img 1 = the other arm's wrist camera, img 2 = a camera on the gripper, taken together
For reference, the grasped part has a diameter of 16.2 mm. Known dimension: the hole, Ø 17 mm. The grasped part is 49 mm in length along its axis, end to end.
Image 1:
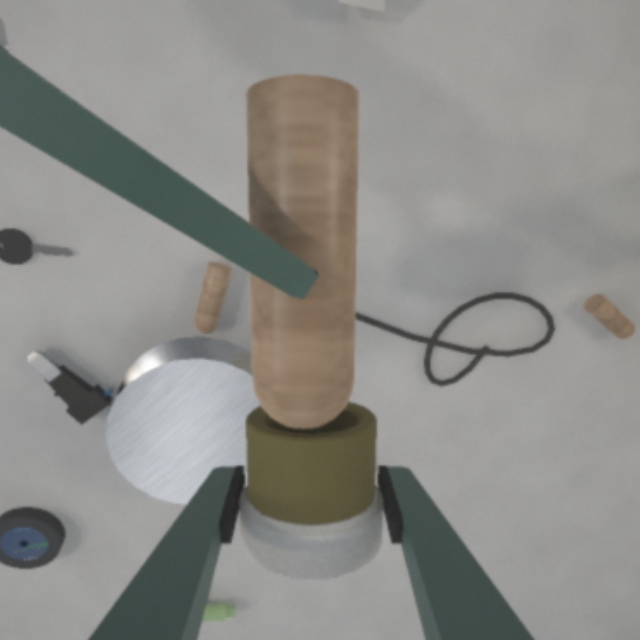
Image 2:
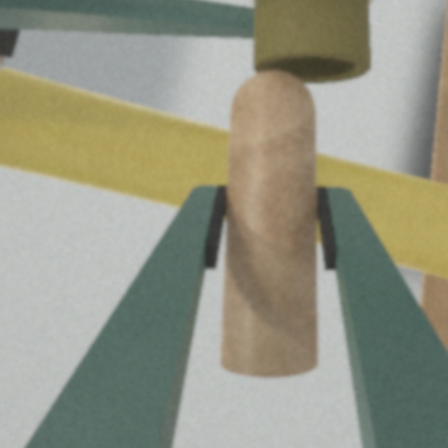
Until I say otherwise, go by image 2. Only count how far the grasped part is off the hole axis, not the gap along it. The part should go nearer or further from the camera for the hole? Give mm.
Further, 1.5 mm.
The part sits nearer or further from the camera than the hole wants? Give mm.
Nearer, 1.5 mm.
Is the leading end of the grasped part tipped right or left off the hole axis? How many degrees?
0.0 degrees
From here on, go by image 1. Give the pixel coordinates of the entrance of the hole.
(311, 415)
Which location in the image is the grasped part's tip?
(303, 424)
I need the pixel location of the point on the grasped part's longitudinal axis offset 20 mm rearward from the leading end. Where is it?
(303, 301)
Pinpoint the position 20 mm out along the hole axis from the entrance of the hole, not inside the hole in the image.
(311, 302)
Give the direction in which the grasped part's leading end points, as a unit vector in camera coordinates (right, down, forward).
[0.00, 0.98, 0.17]
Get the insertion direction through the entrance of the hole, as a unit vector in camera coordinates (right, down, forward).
[0.00, 0.98, 0.17]
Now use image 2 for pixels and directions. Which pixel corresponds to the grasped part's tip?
(273, 72)
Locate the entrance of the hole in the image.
(311, 70)
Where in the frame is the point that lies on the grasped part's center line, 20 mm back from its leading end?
(272, 178)
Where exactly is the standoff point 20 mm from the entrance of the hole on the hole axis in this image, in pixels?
(312, 175)
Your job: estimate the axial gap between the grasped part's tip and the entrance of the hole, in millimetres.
0.8
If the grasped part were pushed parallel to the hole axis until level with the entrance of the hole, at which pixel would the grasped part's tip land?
(274, 68)
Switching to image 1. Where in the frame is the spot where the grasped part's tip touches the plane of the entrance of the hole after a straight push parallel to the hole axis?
(303, 429)
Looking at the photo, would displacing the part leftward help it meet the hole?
No
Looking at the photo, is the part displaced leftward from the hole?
Yes
